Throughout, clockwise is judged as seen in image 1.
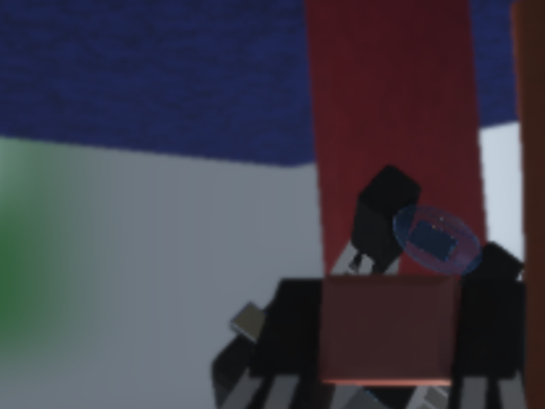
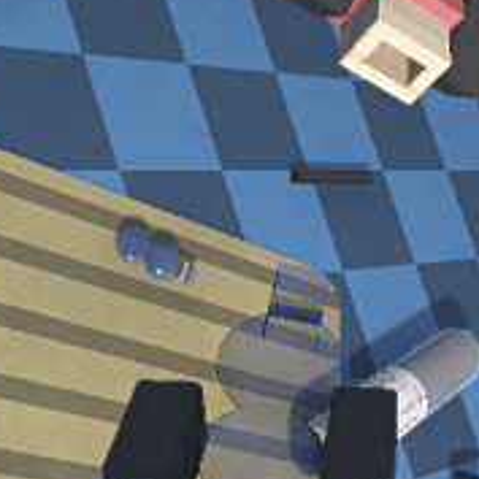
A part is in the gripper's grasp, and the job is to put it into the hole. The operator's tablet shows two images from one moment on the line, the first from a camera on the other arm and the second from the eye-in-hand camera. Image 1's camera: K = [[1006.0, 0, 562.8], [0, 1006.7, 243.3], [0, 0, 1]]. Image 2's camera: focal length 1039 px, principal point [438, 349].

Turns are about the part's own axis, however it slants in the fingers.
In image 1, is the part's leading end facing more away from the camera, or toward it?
toward
